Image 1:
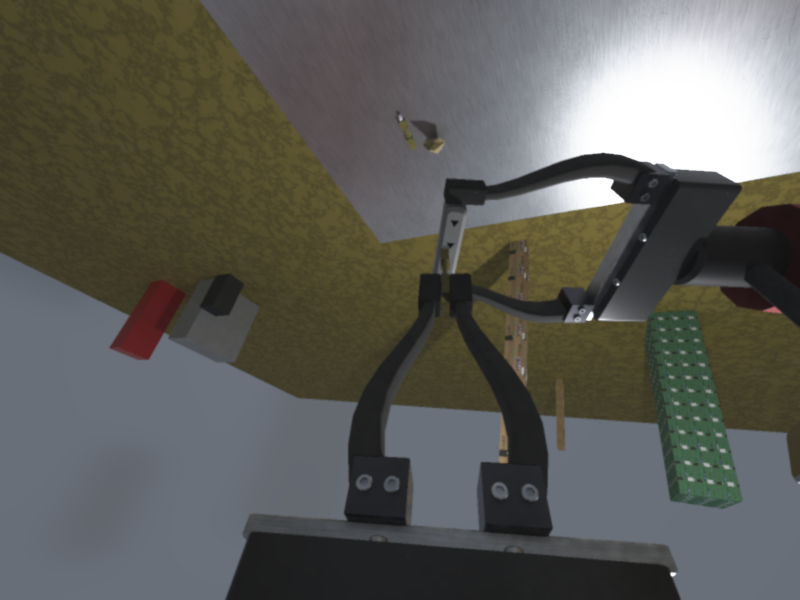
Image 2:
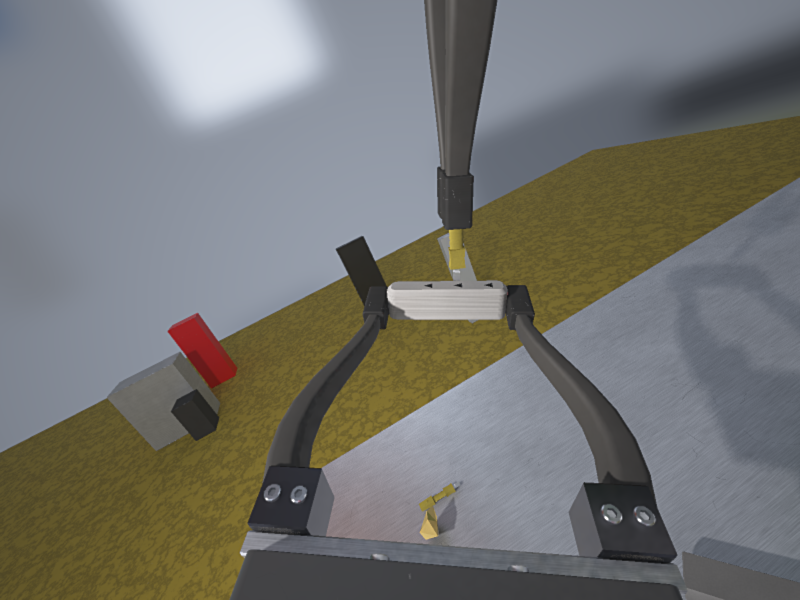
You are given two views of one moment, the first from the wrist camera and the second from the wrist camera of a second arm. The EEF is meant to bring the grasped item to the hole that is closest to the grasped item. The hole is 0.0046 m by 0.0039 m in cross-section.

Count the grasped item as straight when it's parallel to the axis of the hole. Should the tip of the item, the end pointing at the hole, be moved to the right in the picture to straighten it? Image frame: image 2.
No

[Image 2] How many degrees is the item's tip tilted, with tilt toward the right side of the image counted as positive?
2°
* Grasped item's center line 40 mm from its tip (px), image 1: [445, 291]
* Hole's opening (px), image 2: [459, 285]

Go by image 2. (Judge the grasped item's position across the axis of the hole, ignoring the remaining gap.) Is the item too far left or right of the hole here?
left

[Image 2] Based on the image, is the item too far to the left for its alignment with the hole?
Yes
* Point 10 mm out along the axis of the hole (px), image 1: [450, 254]
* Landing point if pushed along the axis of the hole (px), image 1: [444, 245]
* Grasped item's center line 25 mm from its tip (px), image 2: [456, 232]

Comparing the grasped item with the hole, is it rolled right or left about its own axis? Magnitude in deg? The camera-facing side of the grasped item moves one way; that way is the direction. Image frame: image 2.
Unclear from this view: probably between 15° left and 23° right. I'd look again from closer, or from another side.
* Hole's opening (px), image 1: [450, 245]

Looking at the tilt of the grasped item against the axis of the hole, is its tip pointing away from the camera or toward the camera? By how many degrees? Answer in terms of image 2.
Away, 1°
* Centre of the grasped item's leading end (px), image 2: [457, 279]
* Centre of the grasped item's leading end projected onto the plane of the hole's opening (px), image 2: [457, 282]
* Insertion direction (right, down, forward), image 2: [0.06, 0.86, 0.51]
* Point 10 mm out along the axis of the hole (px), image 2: [459, 266]
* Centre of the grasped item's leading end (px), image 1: [444, 246]

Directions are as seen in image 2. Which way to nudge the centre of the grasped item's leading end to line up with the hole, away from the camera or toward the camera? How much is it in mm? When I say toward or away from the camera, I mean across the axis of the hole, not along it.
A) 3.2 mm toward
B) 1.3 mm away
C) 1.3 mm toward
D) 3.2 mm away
A

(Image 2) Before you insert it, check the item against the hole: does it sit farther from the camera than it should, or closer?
Farther
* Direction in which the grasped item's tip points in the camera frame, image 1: [0.08, -0.68, 0.73]
